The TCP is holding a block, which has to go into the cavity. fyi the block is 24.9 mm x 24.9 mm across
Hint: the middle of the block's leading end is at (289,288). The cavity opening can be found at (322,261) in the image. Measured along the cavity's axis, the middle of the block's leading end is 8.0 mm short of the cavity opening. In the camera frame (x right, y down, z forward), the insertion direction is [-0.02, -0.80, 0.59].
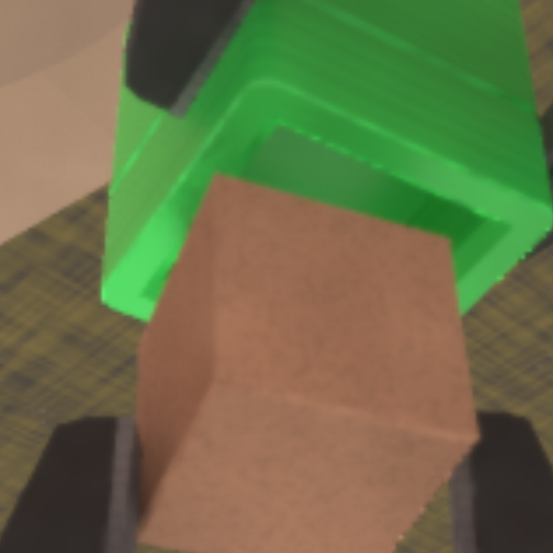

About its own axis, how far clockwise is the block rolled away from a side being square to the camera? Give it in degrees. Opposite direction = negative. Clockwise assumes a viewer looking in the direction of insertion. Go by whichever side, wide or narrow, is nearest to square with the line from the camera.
23.3
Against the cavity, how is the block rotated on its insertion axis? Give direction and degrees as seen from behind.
Anticlockwise 8.9°
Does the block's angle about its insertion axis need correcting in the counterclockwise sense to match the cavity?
No.
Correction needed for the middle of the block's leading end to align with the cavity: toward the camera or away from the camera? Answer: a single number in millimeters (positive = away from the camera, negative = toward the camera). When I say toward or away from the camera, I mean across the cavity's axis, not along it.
5
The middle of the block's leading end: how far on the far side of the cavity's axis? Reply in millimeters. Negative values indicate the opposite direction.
-5
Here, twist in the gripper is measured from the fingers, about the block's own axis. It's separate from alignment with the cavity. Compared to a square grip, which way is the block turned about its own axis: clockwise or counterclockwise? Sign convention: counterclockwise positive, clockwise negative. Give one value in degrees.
-23.8
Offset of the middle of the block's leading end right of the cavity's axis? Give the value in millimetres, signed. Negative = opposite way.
-4
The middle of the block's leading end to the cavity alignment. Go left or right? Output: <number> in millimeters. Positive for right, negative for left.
4
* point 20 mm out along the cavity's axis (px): (326,404)
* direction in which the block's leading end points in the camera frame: [-0.05, -0.78, 0.63]
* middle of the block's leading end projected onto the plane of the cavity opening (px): (288,232)
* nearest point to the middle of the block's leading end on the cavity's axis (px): (323,316)
